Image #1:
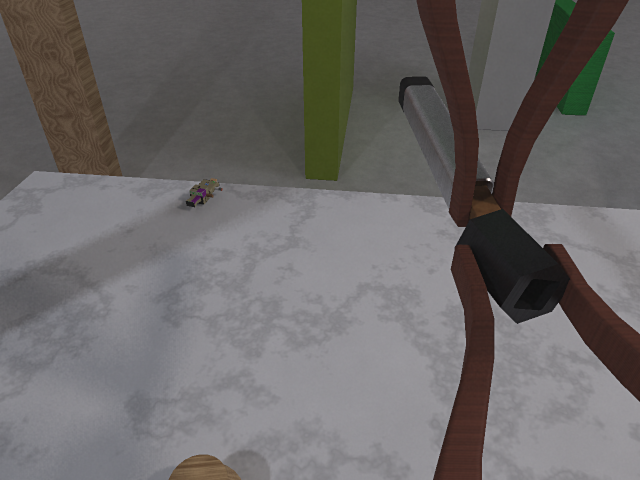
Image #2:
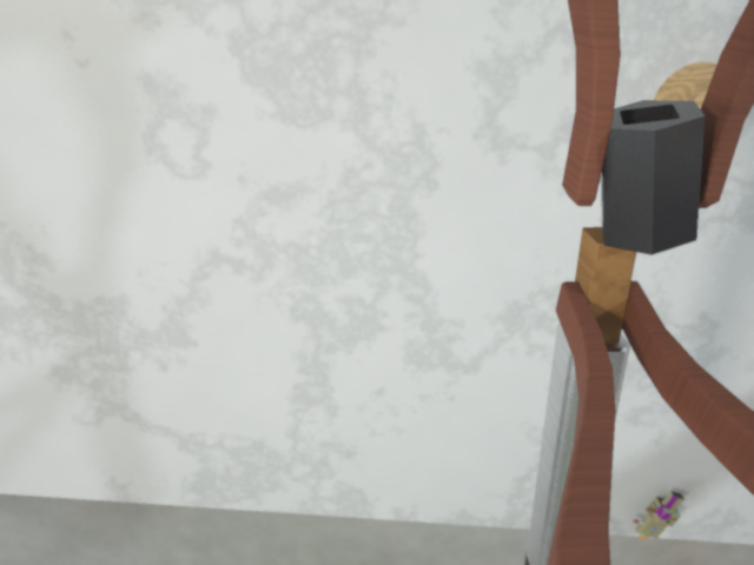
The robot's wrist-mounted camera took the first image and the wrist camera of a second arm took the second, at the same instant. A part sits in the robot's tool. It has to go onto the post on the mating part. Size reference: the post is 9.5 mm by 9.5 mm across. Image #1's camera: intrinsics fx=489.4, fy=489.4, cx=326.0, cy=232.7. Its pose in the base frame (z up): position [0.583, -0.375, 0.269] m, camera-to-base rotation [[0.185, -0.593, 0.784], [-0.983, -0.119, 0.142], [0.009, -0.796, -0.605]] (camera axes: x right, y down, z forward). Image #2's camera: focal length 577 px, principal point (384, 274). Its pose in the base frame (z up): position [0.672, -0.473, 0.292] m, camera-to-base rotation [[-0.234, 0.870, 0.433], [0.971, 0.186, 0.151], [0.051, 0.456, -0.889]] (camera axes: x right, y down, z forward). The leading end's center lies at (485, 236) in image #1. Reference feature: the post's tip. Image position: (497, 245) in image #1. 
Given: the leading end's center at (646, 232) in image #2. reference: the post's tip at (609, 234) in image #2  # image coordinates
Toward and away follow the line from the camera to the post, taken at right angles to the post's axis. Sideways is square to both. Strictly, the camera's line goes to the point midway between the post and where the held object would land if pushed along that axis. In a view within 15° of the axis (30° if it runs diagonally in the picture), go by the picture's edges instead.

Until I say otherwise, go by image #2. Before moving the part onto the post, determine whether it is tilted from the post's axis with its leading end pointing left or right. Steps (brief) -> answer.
Leading end at (646, 232)
20 mm back along its center line: (647, 143)
If it were straight, that would be at (664, 140)
The difference has a component of 16.4 px left
At about 5.48 px/mm, that's 16.4 / 5.48 = 3.0 mm
Its rear end leans asin(3.0 / 20) = 9° that way, so its leading end points right
Answer: Right
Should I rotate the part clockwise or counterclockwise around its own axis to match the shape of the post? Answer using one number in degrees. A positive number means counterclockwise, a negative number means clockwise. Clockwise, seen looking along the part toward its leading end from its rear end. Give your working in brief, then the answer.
Across its leading end, its midline runs from (602, 235) to (692, 230)
Matched to the post, that would run from (605, 241) to (687, 224)
So it's rolled about 19° clockwise
Answer: +19
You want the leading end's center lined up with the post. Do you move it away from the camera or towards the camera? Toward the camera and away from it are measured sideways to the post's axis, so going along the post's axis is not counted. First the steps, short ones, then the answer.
Image #2: leading end at (646, 232), post at (609, 234)
Image #1: leading end at (485, 236), post at (497, 245)
Let g be the gap along the axis, d the offset away from image #2's camera, and s the offset to the right in image #2
s ≈ 7.3 mm
In image #2 it looks 1.3 mm out along the axis: 0.93 g + 0.36 d - 0.01 s = 1.3
In image #1 it looks -1.9 mm across the axis (right is positive): -0.87 d - 0.5 s = -1.9
Solving: g = 2.3 mm, d = -2.0 mm
Answer: Away
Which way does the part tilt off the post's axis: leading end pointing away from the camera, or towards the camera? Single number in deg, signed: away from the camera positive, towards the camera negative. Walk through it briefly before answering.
If it were straight, the part would be seen about 69° from end-on
It's seen about 63° from end-on
Its rear end leans 69 - 63 = 6° towards the camera, so its leading end points away from the camera
Answer: +6
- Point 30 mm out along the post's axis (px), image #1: (537, 318)
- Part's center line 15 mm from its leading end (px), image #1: (513, 268)
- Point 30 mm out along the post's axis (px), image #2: (633, 96)
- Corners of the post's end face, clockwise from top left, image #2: (581, 227), (621, 225), (640, 241), (597, 243)
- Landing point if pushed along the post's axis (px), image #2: (644, 242)
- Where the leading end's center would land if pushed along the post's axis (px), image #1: (483, 232)
